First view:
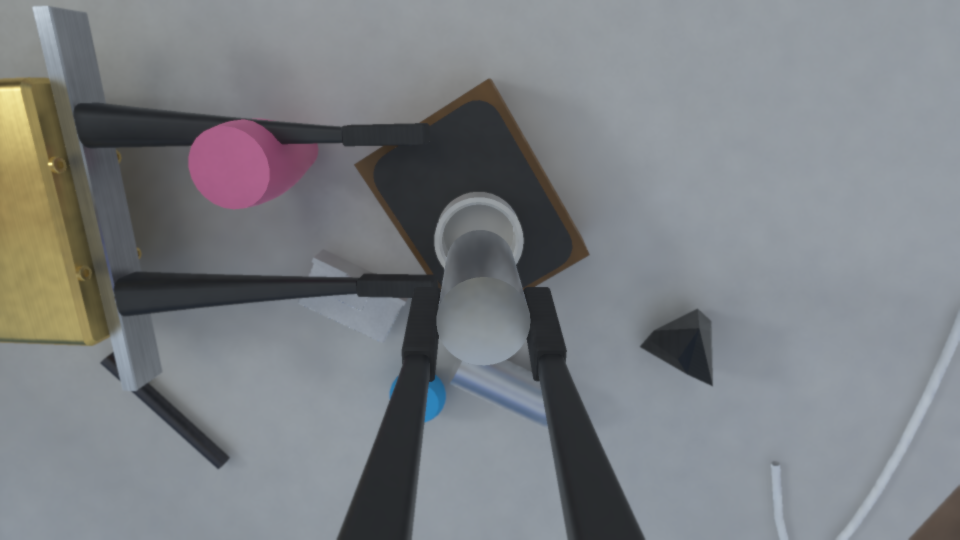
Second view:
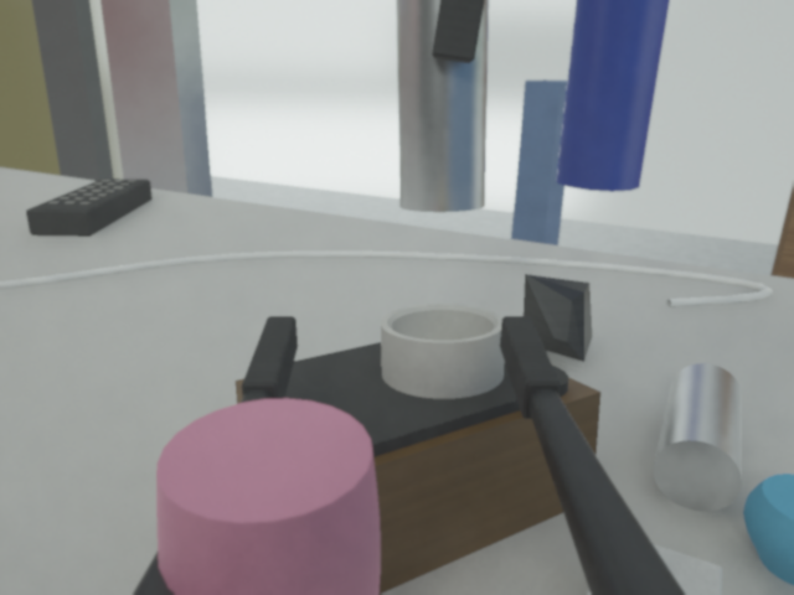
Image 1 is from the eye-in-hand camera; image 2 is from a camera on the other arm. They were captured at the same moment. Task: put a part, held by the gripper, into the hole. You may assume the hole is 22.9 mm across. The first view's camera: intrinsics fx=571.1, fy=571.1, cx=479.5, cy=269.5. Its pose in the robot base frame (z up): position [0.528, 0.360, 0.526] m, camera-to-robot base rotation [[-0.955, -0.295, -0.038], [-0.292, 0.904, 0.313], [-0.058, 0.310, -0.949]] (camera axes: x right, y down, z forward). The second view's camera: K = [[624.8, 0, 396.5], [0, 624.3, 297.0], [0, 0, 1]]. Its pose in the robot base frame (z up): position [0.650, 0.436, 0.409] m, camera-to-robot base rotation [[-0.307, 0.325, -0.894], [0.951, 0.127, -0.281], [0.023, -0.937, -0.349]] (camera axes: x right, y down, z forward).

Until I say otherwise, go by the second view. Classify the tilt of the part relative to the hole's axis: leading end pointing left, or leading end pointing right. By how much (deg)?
0.0°
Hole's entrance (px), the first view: [478, 241]
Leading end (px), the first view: [480, 263]
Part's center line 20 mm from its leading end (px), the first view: [481, 285]
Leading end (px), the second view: [442, 205]
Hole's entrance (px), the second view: [442, 321]
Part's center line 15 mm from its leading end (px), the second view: [442, 132]
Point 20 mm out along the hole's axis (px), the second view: [442, 232]
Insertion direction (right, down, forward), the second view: [0.02, 0.96, 0.28]
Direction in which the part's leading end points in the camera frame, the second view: [0.02, 0.96, 0.28]
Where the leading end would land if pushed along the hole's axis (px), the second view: [442, 321]
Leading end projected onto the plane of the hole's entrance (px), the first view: [478, 241]

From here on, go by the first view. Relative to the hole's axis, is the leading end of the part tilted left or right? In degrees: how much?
0.0°
